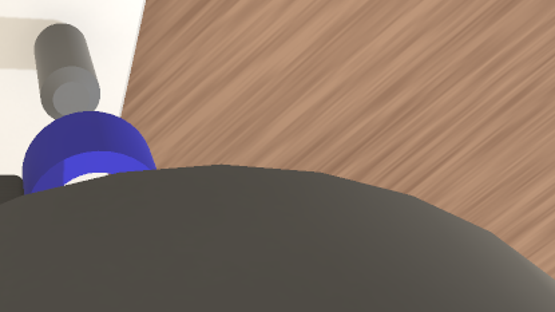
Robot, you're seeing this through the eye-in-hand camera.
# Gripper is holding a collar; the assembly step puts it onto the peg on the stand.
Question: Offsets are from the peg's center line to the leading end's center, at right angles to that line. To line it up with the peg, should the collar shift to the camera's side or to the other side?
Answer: the camera's side
